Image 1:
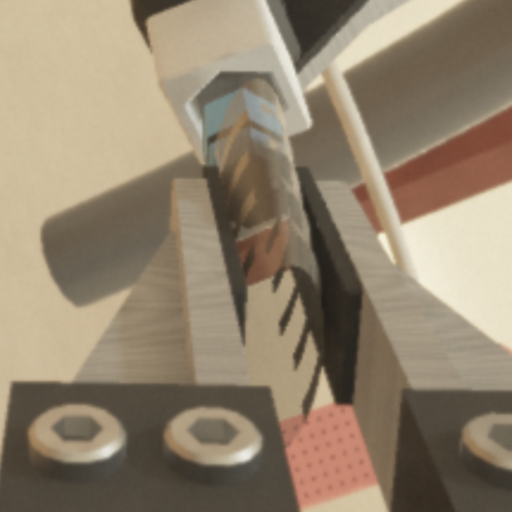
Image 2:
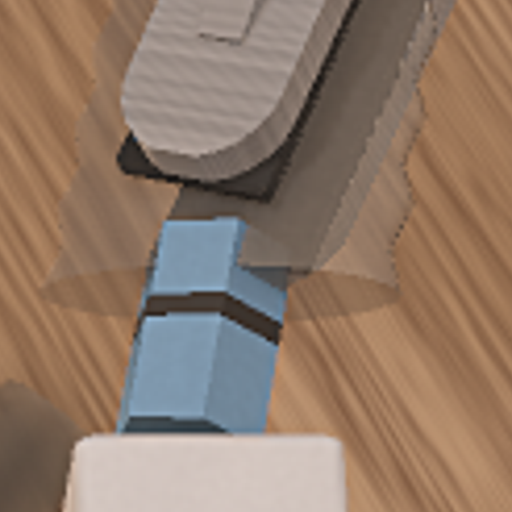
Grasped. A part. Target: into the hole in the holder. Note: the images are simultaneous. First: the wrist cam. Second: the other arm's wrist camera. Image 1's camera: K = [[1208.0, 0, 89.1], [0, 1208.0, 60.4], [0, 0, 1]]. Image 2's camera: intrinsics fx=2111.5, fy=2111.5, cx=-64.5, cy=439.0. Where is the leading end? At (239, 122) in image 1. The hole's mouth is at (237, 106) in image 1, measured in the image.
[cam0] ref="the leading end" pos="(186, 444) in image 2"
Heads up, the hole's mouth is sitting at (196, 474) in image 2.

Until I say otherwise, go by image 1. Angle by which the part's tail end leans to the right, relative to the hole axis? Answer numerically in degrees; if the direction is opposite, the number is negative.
-3
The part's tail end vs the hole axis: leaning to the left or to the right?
left
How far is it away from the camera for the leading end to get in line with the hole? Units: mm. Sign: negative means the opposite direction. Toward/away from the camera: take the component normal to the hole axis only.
-0.5
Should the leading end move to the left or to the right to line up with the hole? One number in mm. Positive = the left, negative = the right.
-0.2
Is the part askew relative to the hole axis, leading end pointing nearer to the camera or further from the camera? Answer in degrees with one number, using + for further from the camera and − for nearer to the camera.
12
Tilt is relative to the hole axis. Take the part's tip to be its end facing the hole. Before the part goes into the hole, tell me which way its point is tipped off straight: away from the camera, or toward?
Away
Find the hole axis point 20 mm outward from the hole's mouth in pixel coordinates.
(271, 239)
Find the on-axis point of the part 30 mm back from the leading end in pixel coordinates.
(269, 300)
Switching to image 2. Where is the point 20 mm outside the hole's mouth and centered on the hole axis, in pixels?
(183, 179)
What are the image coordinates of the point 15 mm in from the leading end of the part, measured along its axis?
(224, 229)
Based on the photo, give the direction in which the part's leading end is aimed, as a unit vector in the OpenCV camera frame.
[-0.21, 0.91, -0.36]
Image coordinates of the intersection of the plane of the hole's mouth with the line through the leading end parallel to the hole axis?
(187, 475)
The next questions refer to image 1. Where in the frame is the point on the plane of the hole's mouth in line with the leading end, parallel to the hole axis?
(236, 110)
